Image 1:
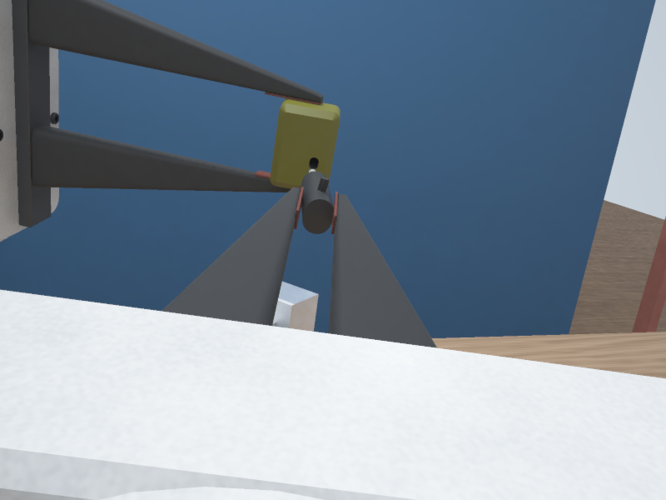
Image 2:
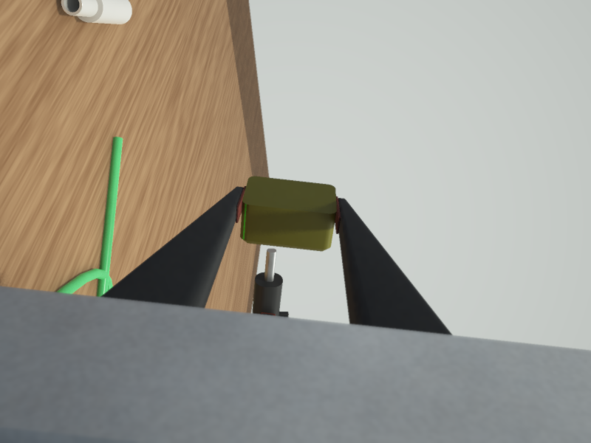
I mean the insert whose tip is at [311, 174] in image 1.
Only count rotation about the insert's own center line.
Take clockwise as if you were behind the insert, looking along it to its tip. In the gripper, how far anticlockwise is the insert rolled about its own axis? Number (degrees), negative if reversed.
-8.7
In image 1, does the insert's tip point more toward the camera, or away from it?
Away
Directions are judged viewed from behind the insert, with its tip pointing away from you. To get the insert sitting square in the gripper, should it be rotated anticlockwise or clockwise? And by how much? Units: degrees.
Anticlockwise, 8.7 deg
